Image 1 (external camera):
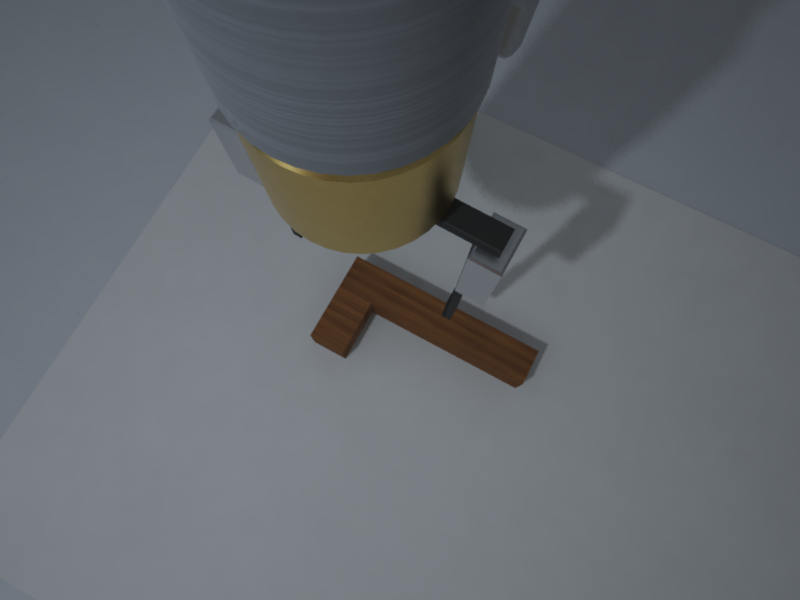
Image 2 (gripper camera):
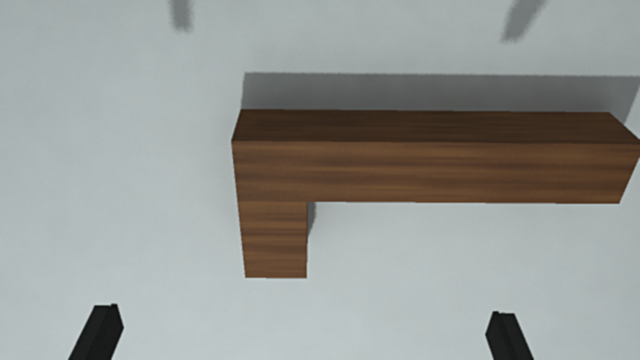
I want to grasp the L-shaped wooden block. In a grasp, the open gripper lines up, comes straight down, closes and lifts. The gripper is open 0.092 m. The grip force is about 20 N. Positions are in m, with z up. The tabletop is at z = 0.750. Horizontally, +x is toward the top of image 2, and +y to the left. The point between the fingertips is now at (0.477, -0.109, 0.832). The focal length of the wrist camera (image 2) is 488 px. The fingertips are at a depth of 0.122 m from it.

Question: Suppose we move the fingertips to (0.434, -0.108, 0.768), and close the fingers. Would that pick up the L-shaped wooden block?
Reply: Yes
